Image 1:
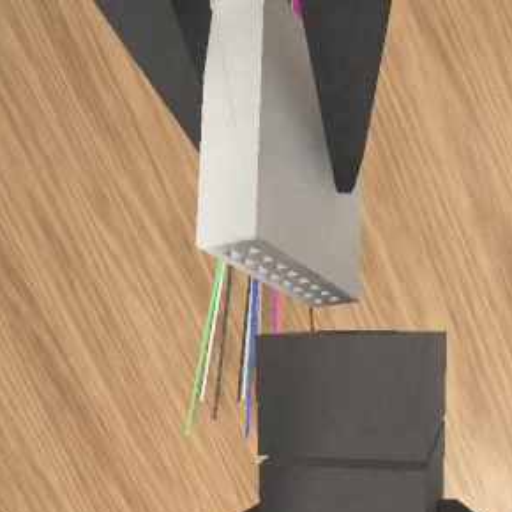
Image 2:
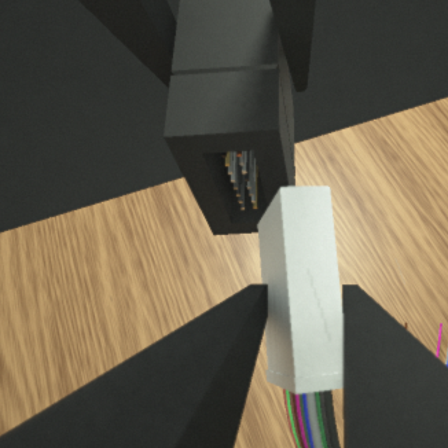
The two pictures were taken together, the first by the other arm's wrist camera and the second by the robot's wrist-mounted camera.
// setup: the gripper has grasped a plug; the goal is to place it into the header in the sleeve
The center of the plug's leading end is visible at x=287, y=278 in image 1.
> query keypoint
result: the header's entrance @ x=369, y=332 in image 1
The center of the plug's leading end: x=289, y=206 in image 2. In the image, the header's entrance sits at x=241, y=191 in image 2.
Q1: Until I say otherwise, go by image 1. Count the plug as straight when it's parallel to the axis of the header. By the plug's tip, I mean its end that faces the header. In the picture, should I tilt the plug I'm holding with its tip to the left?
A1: No
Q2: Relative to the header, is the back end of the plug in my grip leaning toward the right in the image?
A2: Yes
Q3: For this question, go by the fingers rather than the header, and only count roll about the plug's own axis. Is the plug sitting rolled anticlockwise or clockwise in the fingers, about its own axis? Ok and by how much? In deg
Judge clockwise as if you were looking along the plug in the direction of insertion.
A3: Clockwise, 17.2°
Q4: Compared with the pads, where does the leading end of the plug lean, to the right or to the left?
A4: Right
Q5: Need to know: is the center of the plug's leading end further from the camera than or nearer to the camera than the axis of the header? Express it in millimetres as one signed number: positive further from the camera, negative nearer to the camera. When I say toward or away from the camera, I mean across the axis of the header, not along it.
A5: -2.0
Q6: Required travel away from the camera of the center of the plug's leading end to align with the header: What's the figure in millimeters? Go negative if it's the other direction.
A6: 2.0
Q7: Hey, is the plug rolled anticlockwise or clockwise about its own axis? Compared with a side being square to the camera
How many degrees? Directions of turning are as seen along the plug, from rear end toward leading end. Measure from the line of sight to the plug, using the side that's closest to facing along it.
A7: Clockwise, 33.9°
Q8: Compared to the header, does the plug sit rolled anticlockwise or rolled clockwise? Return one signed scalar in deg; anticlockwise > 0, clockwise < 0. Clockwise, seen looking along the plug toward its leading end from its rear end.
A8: -16.2
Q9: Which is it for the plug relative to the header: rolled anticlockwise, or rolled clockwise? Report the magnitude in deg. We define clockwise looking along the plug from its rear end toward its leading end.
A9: Clockwise, 16.2°
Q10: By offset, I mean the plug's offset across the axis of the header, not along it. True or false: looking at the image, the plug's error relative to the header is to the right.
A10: False
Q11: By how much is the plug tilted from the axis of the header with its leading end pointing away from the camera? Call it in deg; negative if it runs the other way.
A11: -16.0
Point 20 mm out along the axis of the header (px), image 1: x=369, y=164
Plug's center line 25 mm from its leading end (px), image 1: x=293, y=83
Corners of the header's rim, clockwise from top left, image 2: x=202, y=153, x=253, y=150, x=271, y=221, x=231, y=223
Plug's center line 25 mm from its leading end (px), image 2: x=302, y=358
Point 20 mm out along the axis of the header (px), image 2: x=237, y=295
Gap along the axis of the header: 6.3 mm
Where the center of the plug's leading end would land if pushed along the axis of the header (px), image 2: x=288, y=175
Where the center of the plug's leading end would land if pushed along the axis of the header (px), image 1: x=288, y=332
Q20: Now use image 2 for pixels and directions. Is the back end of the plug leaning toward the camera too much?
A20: No
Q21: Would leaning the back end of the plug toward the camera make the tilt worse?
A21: No
